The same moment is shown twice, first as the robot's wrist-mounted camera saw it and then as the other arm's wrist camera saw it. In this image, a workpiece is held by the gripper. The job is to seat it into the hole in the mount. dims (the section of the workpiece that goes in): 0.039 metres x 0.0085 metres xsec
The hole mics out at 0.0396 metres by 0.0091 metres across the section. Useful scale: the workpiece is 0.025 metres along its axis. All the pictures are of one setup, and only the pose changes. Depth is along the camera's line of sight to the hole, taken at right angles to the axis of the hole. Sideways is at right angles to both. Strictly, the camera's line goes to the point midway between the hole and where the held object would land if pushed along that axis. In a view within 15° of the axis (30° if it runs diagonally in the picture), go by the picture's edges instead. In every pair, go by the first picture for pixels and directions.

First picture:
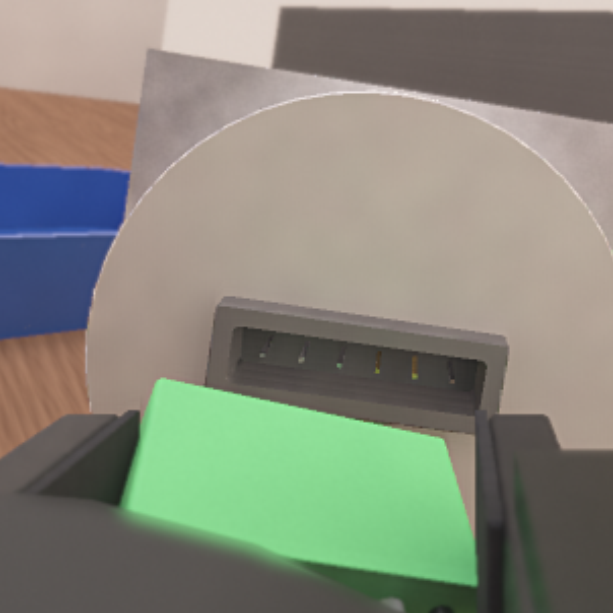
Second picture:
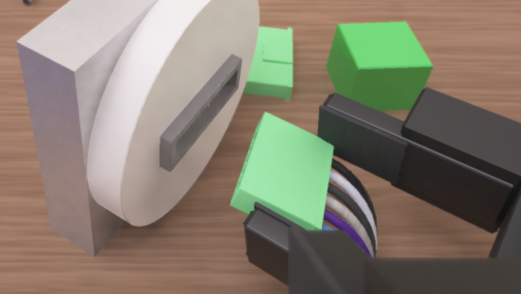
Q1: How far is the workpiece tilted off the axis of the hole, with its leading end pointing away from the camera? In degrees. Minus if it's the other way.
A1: -12

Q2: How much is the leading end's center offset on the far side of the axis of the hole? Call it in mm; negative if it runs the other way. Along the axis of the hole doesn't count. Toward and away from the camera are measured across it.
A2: +3

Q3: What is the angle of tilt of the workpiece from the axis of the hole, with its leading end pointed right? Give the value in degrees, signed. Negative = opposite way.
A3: -12

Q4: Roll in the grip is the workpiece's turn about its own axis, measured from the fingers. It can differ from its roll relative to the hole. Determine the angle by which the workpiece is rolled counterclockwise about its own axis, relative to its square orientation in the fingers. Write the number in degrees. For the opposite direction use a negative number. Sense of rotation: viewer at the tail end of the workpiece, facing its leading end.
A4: -23

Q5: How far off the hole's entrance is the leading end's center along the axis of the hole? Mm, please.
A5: 18 mm

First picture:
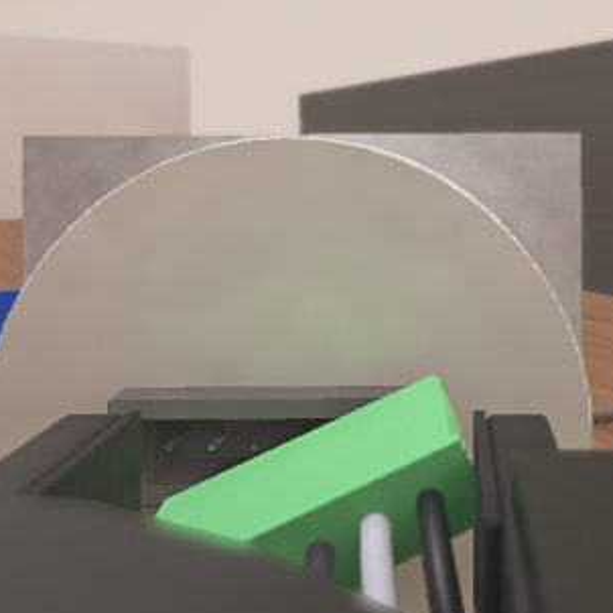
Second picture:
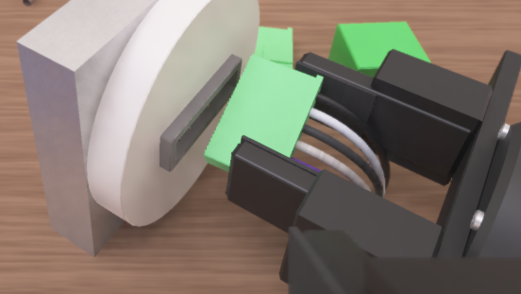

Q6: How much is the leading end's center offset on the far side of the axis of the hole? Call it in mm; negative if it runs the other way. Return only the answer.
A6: -3

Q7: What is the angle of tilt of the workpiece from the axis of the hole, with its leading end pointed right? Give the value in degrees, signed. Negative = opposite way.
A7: -5

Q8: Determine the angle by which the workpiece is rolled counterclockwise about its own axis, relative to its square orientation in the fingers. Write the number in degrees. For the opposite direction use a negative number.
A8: +24

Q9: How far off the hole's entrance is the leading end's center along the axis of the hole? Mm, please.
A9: 4 mm
